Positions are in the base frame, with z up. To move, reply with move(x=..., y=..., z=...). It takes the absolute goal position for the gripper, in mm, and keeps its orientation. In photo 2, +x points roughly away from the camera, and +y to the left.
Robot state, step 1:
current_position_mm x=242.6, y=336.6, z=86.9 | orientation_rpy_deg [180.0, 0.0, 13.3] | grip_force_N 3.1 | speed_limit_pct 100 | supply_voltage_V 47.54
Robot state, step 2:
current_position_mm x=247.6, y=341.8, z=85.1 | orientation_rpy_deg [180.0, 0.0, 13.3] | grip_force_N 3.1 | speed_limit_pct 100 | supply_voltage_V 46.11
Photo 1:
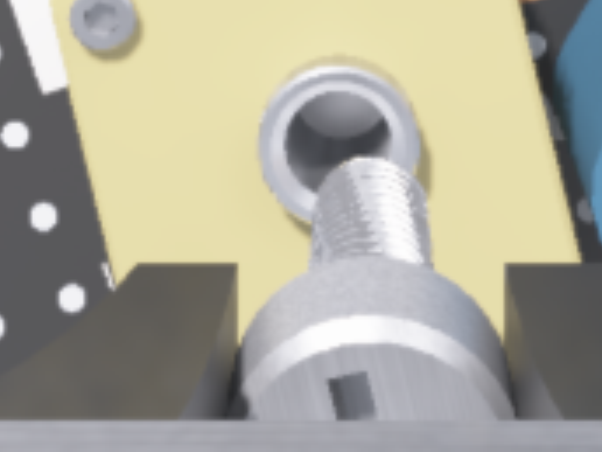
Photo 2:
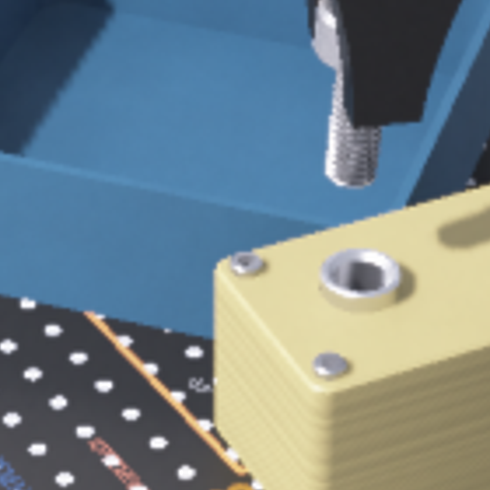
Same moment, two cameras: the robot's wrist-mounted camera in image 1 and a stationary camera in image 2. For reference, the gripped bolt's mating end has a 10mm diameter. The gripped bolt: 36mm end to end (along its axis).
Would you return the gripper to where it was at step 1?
move(x=242.6, y=336.6, z=86.9)
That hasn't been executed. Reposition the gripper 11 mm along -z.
move(x=247.6, y=341.8, z=74.1)
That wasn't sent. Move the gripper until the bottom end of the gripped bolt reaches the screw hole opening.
move(x=245.0, y=339.2, z=64.7)
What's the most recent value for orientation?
[180.0, 0.0, 13.3]
